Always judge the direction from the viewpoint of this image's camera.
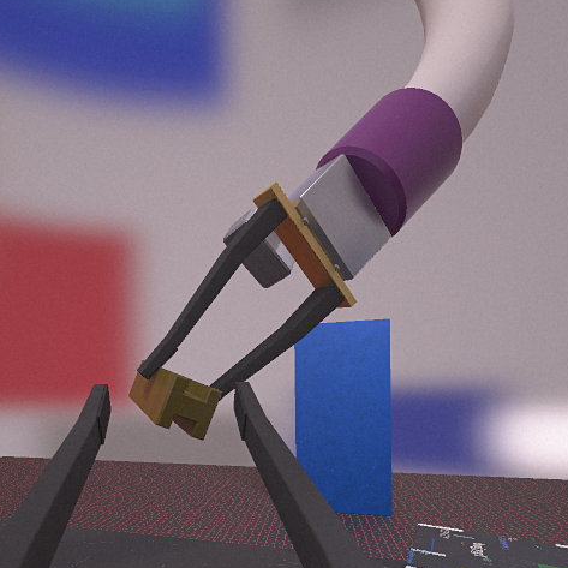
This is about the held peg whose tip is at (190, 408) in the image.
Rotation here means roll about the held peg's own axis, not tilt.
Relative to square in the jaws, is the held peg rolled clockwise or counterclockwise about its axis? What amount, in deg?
Counterclockwise, 24°
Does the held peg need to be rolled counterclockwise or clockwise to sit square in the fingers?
Clockwise
